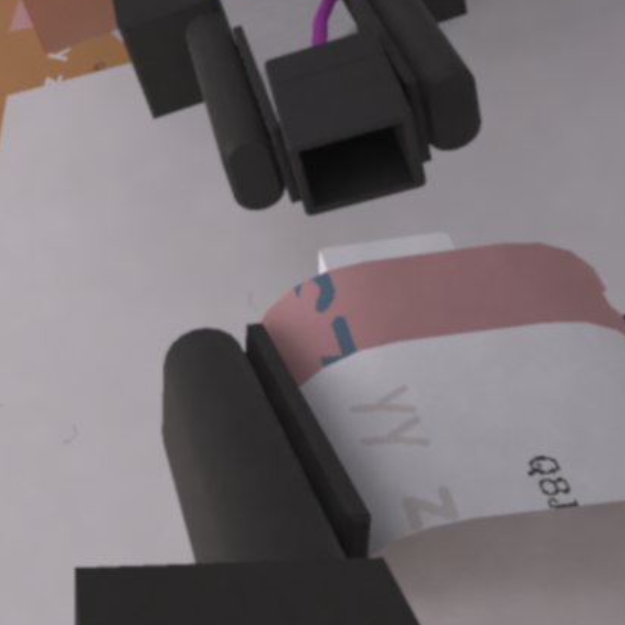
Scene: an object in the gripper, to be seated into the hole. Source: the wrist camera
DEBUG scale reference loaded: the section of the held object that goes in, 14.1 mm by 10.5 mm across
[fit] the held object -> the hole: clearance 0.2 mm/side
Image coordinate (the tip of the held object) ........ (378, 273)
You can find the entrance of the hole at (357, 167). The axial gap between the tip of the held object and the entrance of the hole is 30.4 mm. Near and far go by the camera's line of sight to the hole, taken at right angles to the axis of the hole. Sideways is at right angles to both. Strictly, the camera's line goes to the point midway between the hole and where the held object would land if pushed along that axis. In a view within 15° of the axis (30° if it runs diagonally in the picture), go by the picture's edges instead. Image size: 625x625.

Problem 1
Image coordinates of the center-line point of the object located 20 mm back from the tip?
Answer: (437, 405)
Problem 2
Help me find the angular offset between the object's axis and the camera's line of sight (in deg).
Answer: 45
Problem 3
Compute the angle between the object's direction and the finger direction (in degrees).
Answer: 20
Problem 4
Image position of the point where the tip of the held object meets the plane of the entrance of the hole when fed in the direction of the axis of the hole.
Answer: (329, 124)
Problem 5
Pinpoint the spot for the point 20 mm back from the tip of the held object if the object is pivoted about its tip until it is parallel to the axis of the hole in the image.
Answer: (423, 408)
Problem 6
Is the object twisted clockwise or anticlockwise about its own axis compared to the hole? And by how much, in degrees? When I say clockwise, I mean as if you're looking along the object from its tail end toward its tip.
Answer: 13° clockwise
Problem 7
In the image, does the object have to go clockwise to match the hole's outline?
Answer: No.
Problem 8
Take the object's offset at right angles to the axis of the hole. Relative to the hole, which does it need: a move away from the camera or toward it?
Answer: away
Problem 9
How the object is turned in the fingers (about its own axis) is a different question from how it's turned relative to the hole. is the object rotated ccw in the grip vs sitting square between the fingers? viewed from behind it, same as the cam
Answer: yes
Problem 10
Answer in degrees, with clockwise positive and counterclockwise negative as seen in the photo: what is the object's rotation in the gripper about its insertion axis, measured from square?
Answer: -8°
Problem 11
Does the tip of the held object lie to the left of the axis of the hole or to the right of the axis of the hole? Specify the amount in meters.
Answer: 0.002 m left
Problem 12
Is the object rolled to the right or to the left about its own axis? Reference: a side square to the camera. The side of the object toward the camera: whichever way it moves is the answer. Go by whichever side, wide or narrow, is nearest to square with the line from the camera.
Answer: right
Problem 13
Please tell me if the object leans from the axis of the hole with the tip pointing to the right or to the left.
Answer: left
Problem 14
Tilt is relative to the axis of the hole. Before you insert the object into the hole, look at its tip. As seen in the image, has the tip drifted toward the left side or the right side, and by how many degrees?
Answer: The left side, 4 degrees
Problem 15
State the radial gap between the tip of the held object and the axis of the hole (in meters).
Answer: 0.009
